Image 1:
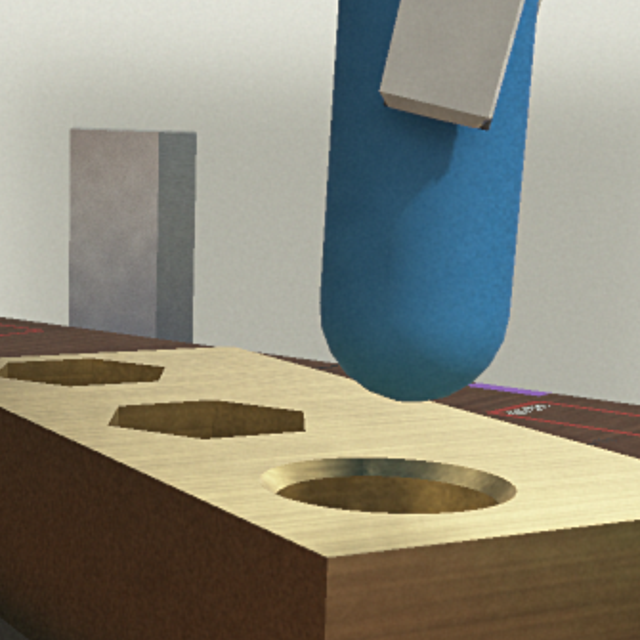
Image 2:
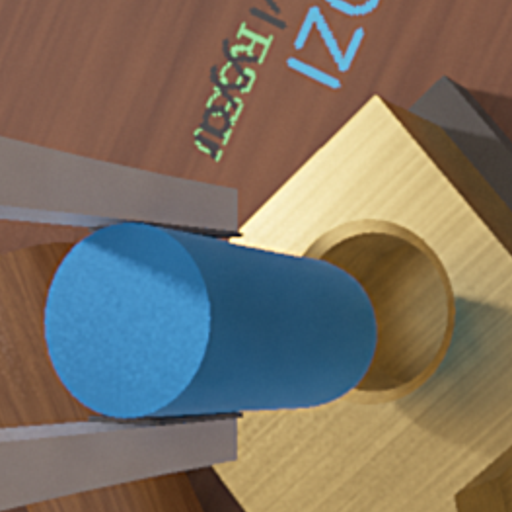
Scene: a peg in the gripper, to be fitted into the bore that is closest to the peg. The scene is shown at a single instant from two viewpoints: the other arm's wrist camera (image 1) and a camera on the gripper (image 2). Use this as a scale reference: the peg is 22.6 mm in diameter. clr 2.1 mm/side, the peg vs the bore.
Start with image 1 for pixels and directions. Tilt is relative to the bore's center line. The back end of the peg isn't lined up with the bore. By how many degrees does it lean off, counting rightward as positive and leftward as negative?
+1.7°

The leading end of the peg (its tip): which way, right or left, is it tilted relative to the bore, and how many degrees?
Left, 1.7°

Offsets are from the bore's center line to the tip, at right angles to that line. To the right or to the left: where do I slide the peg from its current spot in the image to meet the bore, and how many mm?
To the left, 1.9 mm

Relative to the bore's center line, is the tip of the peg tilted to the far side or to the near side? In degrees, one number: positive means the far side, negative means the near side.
2.4

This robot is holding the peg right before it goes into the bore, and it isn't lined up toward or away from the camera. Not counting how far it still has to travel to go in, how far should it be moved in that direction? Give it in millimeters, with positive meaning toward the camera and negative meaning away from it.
+3.7 mm

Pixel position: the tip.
[407, 398]

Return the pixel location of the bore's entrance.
[387, 483]

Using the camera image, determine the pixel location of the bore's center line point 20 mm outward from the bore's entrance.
[394, 317]

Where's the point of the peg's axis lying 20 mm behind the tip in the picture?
[419, 233]

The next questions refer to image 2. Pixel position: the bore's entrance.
[367, 311]

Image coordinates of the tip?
[334, 335]

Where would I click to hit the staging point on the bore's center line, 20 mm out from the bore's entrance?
[316, 310]

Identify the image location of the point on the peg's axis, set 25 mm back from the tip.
[255, 329]

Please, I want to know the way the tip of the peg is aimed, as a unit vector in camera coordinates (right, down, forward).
[0.33, 0.03, 0.94]

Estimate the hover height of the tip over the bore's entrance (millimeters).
9.8

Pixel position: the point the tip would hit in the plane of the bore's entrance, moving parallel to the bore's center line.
[359, 335]

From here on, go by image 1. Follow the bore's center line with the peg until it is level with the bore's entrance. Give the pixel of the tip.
[403, 477]
